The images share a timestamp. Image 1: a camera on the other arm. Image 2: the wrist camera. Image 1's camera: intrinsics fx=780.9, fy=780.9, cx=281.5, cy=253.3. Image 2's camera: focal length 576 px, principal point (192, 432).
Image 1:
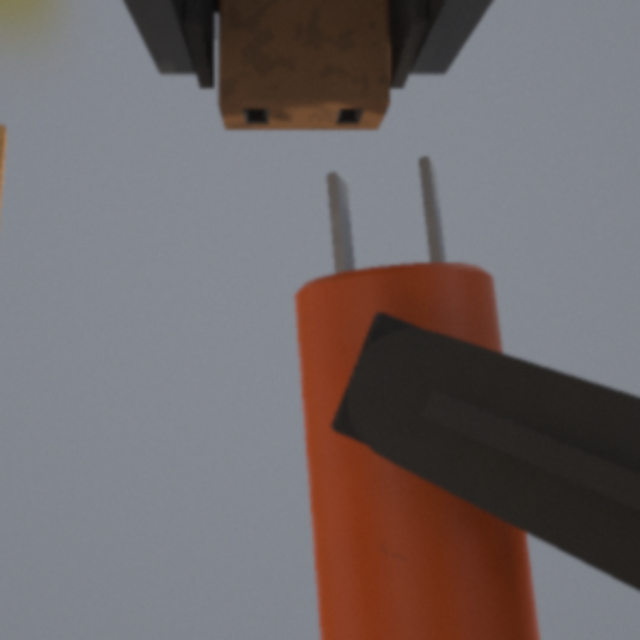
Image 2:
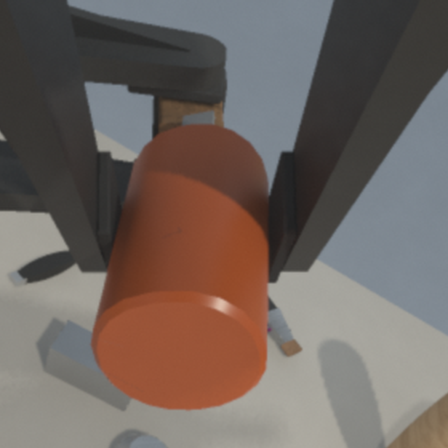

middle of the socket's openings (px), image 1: (302, 116)
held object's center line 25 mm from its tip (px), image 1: (399, 350)
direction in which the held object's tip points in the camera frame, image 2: [0.08, -0.82, 0.57]
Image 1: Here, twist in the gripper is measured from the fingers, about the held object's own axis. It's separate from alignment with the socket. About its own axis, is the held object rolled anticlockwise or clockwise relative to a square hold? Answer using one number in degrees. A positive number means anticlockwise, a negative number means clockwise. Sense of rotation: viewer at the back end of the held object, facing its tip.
+13
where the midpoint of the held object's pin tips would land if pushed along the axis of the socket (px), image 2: (204, 126)
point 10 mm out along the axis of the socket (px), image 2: (188, 198)
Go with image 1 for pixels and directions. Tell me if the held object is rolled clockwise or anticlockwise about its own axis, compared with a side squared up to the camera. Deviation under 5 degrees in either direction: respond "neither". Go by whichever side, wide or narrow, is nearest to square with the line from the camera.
anticlockwise
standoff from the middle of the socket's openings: 6.8 mm
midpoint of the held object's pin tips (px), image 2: (205, 145)
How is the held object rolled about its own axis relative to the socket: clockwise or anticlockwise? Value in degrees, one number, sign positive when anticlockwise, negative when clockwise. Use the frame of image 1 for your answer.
+18
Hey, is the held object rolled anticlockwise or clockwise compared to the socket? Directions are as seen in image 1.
anticlockwise
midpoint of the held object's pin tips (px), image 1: (381, 170)
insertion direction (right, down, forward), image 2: [-0.02, -0.86, 0.50]
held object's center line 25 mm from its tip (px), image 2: (196, 216)
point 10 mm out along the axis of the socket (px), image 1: (303, 189)
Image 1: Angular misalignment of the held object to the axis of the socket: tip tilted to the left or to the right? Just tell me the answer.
left
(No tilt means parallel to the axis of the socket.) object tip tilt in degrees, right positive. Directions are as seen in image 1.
-5
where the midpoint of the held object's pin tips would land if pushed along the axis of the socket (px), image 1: (380, 122)
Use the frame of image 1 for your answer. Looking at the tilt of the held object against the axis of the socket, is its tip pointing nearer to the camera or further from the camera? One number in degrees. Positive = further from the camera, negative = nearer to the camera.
+6
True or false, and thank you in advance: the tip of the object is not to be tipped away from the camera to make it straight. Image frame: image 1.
True
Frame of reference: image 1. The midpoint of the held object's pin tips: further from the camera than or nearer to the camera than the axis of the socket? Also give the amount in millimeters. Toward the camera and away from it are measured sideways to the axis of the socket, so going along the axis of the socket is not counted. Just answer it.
further, 3.6 mm
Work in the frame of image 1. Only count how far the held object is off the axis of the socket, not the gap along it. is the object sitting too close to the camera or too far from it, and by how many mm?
too far from the camera, 3.6 mm
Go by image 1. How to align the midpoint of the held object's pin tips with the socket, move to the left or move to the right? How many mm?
left, 10.7 mm
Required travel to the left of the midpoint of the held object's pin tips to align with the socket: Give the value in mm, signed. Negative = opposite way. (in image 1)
+10.7
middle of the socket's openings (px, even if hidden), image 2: (188, 170)
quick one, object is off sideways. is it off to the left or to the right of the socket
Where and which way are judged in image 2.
to the right
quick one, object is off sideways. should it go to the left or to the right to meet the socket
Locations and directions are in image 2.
to the left
